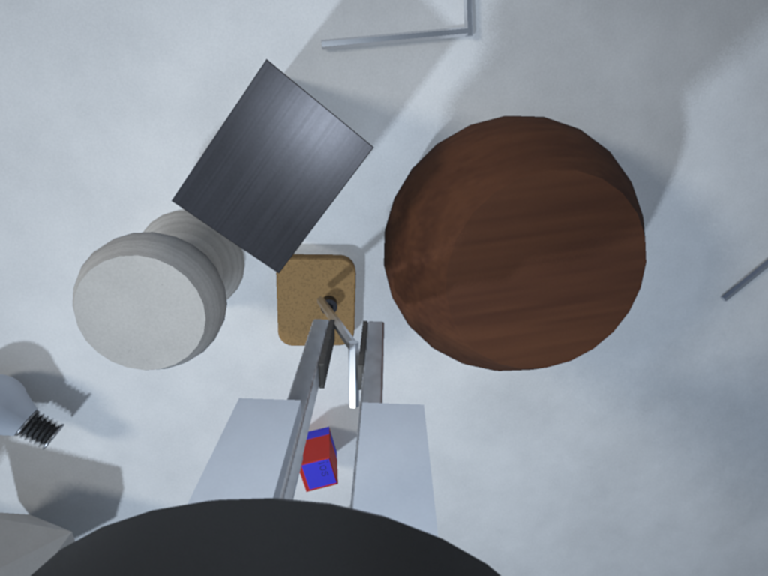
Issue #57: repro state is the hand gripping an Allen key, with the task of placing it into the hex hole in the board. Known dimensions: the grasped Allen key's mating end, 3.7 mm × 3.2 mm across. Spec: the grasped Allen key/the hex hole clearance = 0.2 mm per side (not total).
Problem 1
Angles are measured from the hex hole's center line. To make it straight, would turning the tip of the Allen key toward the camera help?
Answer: Yes
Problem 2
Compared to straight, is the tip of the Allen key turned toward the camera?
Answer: No
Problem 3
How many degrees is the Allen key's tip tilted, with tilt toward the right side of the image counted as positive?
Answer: -11°
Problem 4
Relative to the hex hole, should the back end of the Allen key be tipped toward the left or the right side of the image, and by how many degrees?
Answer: Toward the left side, 11 degrees
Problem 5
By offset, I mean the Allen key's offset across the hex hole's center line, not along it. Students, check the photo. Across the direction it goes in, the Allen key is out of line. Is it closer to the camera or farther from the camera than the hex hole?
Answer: Closer
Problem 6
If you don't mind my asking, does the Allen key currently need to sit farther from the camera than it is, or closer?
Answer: farther
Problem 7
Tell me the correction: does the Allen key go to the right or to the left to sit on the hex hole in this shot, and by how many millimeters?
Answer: To the right, 4.0 millimeters
